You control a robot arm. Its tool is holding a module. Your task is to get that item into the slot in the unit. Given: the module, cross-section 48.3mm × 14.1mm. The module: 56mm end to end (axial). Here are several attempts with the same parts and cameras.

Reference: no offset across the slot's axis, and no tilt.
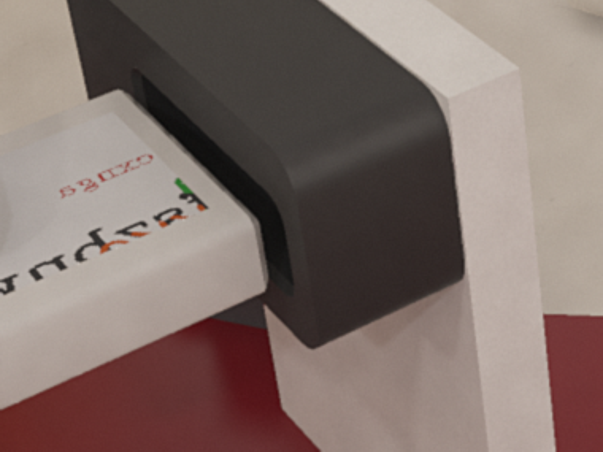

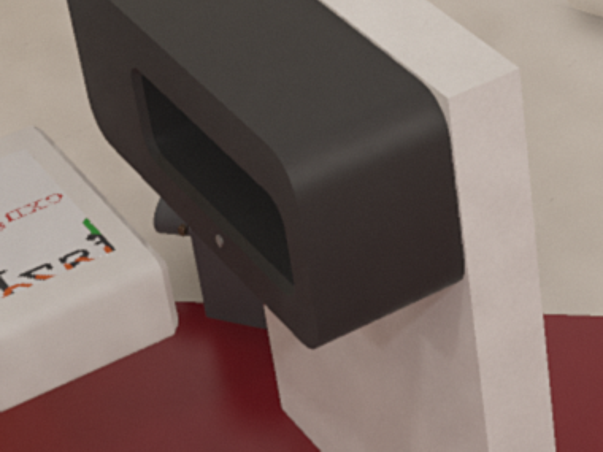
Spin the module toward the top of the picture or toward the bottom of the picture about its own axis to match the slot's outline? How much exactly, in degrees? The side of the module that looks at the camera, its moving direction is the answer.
0 degrees
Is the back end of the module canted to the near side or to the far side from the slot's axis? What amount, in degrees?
0 degrees
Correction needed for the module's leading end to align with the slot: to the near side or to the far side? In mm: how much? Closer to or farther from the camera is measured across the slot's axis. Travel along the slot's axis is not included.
0 mm
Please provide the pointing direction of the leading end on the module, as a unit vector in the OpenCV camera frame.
[0.83, -0.35, 0.43]
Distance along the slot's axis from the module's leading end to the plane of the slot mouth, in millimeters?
18 mm
